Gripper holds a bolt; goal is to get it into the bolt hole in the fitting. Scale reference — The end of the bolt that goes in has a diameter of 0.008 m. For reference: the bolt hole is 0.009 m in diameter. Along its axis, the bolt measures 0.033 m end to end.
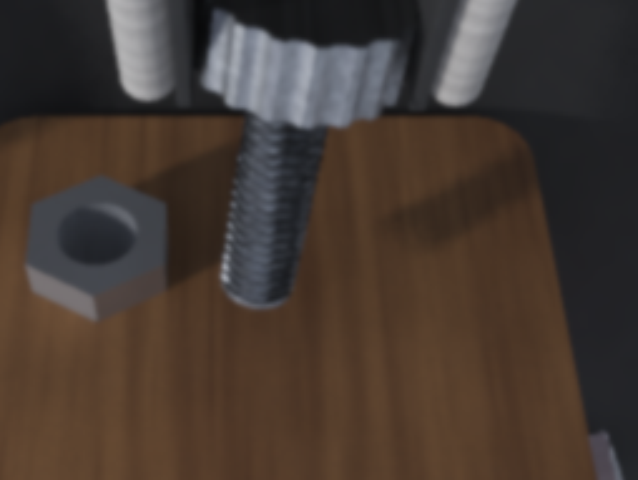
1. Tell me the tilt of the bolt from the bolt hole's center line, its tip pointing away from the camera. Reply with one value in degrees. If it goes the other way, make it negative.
-9
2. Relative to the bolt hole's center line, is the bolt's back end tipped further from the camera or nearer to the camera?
Further
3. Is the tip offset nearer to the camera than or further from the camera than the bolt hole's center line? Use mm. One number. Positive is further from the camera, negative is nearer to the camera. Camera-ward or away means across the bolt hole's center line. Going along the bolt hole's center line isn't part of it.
-9
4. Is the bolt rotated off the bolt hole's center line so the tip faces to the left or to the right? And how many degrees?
Left, 7 deg
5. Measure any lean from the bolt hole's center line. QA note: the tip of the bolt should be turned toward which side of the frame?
Right
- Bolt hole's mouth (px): (97, 233)
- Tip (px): (257, 285)
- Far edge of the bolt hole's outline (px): (96, 203)
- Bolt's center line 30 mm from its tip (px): (304, 19)
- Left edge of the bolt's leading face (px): (221, 284)
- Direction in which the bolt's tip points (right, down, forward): [-0.12, 0.61, 0.78]
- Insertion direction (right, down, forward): [-0.01, 0.47, 0.88]
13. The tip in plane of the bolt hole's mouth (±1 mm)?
Yes
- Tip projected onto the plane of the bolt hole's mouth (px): (257, 290)
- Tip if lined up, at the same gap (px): (96, 228)
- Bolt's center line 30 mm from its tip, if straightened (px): (265, 53)
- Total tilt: 12 deg
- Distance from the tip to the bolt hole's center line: 19 mm
